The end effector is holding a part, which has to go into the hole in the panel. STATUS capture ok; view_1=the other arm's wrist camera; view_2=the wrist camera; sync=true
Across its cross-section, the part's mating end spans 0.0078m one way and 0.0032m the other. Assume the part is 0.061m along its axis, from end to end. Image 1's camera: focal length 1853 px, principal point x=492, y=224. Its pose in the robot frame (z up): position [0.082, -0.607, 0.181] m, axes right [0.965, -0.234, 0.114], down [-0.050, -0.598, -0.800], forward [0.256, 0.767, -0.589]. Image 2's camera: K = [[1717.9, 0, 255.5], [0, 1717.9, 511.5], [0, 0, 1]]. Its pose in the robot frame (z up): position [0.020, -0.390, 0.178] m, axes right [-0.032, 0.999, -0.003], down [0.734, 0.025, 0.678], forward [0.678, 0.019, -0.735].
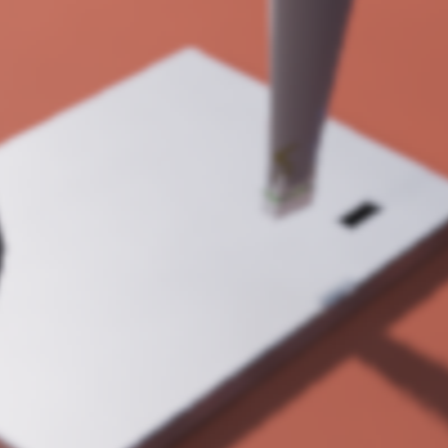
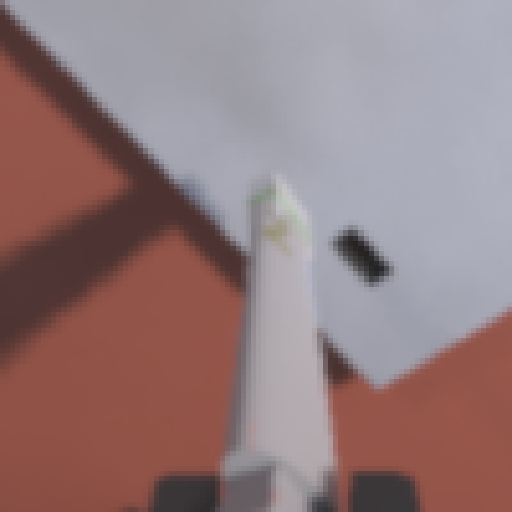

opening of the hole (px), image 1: x=359, y=214
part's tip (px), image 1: x=286, y=209
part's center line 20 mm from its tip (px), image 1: x=301, y=97
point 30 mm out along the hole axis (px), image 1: x=374, y=54
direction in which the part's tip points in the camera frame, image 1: [-0.17, 0.80, 0.57]
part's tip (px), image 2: x=280, y=200
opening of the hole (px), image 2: x=361, y=257
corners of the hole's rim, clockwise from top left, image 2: x=327, y=242, x=353, y=225, x=394, y=271, x=369, y=287
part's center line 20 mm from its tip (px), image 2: x=282, y=315
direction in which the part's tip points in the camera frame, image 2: [0.00, -0.72, 0.70]
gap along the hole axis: 10 mm
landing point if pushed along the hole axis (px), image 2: x=279, y=154
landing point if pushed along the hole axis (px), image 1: x=283, y=259

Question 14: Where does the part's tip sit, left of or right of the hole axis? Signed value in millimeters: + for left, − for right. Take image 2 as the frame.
9

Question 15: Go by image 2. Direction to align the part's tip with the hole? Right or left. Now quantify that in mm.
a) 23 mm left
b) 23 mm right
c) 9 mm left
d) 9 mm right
d

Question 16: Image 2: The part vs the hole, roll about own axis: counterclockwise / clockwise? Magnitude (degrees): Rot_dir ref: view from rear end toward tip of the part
8° clockwise

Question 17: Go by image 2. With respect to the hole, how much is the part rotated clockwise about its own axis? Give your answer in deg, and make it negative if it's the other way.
8

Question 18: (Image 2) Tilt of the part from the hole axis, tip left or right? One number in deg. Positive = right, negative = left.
0

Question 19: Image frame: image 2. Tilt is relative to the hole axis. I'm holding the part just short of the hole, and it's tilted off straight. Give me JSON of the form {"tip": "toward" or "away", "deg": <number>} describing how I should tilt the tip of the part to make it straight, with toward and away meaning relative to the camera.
{"tip": "away", "deg": 3}

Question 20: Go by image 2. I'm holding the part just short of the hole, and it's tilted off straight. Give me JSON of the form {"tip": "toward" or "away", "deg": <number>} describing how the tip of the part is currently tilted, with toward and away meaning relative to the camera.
{"tip": "toward", "deg": 3}

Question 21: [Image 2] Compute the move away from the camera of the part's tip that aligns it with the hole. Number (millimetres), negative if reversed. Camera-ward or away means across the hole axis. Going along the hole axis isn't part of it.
15

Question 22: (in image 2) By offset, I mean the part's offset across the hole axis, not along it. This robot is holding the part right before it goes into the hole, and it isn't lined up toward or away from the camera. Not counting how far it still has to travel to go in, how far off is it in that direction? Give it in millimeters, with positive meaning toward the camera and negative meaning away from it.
+15 mm
